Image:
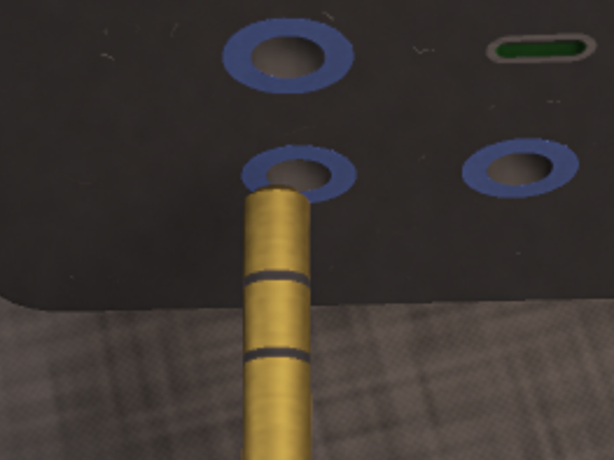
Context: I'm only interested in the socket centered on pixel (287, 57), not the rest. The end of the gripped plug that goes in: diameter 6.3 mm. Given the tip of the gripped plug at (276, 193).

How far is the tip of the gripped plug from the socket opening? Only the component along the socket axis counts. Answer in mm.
10 mm

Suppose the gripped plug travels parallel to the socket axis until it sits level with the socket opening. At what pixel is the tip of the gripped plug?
(276, 103)

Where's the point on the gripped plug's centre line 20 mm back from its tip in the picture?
(276, 392)

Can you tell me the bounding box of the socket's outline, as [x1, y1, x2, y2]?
[250, 35, 325, 78]

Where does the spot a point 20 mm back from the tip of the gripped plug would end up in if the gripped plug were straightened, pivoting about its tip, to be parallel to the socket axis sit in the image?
(276, 385)

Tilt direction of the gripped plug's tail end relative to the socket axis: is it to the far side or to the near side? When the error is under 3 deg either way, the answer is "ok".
Far side

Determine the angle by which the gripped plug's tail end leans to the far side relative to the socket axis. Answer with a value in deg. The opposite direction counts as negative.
6

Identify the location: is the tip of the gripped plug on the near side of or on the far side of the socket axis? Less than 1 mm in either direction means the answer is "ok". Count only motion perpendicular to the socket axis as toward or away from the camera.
Far side

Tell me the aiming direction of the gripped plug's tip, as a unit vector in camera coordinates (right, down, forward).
[0.00, -0.95, 0.32]

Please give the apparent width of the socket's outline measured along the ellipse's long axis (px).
75 px

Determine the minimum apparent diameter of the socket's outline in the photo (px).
43 px
